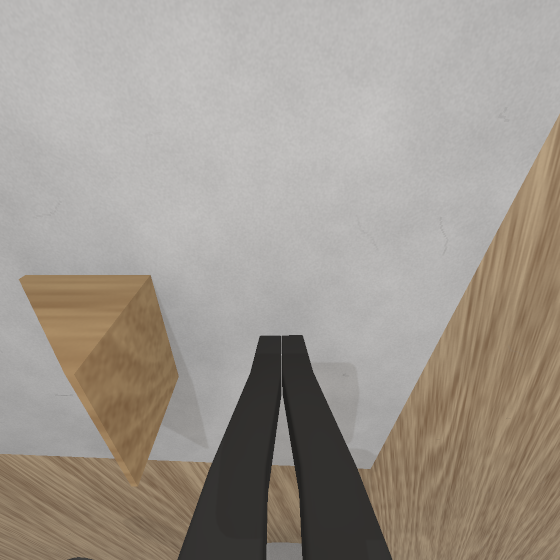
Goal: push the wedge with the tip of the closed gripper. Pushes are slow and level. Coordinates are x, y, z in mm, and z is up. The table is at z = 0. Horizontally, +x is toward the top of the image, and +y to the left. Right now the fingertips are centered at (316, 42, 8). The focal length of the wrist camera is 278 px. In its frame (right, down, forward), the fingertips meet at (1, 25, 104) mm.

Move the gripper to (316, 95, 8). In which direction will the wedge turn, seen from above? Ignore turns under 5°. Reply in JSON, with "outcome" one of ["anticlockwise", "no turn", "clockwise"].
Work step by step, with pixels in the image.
The push goes from (281, 346) to (139, 346).
In the image, it goes mostly left.
The center of mass is at (108, 360). Projected to the push's height, it's at (117, 346).
The push's line passes through the center of mass.
Pushing left, through the center of mass, slides it with almost no turn.
Answer: {"outcome": "no turn"}
